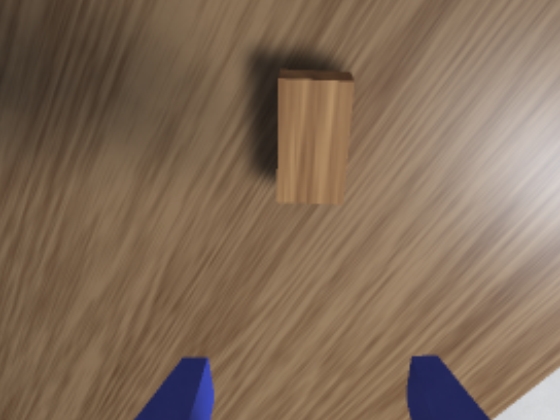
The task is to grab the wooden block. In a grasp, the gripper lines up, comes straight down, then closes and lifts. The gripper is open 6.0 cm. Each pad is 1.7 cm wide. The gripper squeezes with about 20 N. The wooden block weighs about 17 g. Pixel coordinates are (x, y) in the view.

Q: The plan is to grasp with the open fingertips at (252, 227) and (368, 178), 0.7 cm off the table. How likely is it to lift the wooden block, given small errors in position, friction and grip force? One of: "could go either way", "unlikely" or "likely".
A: unlikely
